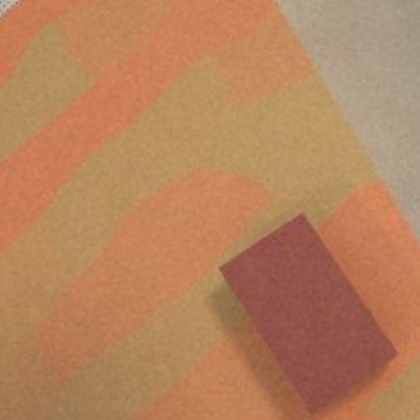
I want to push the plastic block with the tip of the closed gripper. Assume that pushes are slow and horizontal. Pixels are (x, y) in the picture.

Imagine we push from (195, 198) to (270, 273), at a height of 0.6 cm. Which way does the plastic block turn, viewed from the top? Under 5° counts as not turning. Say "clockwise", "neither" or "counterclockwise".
neither
